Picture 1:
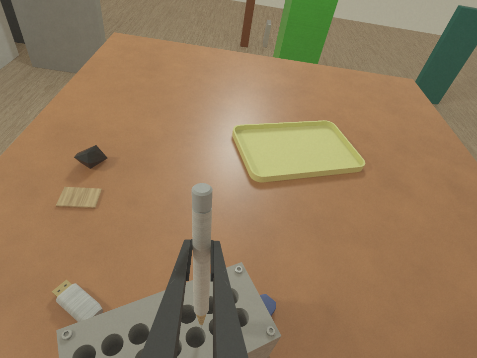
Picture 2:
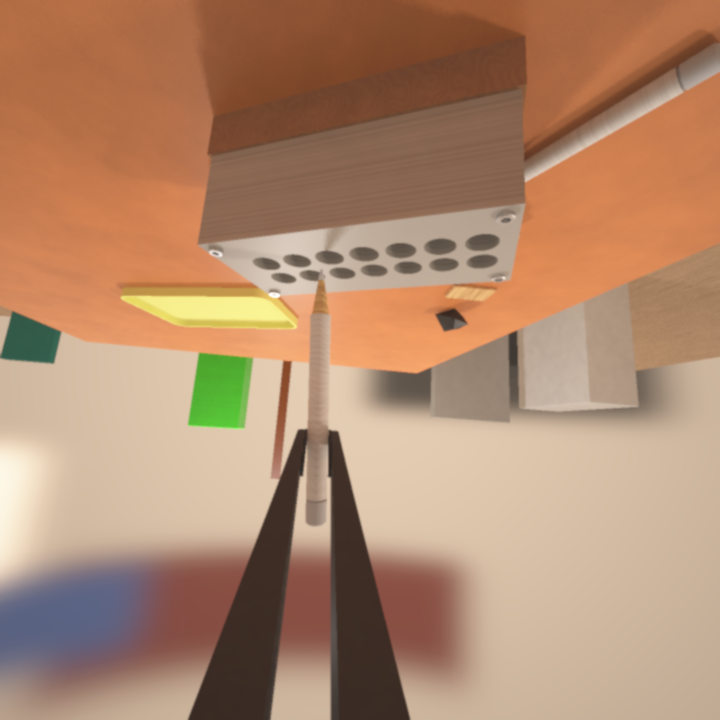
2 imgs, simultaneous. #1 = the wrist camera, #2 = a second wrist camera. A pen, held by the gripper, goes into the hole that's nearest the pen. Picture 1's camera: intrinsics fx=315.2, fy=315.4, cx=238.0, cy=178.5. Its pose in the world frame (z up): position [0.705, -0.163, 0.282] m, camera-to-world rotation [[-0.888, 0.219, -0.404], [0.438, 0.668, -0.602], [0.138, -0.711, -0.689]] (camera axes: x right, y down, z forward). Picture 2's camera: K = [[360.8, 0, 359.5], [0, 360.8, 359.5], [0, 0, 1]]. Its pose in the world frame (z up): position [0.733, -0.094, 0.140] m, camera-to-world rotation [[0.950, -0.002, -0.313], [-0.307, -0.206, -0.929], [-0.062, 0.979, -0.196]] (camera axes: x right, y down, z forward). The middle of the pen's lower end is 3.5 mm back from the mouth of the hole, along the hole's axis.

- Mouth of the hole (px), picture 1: [195, 336]
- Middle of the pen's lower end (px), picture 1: [201, 327]
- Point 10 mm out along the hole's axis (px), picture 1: [196, 331]
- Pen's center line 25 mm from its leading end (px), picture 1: [201, 305]
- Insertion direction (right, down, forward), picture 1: [-0.14, 0.71, 0.69]
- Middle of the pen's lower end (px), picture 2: [321, 269]
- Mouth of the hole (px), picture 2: [329, 257]
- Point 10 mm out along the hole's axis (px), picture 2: [327, 278]
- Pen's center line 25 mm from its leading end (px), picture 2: [320, 323]
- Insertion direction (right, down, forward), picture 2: [0.06, -0.98, 0.20]
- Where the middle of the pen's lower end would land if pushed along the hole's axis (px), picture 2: [322, 261]
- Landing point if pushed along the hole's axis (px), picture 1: [200, 329]
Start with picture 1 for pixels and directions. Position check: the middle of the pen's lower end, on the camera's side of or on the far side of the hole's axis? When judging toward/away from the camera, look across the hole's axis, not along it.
Far side
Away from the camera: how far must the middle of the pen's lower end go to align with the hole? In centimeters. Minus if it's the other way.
-0.49
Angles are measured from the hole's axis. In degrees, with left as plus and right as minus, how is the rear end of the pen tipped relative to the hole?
+4.2°
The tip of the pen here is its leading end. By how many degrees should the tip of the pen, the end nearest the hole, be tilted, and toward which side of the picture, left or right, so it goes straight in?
4.2° to the left
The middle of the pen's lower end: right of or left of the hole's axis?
Right
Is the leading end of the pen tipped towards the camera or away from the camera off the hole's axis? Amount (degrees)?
8.6 deg towards
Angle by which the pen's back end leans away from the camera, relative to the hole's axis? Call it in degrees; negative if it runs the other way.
8.6
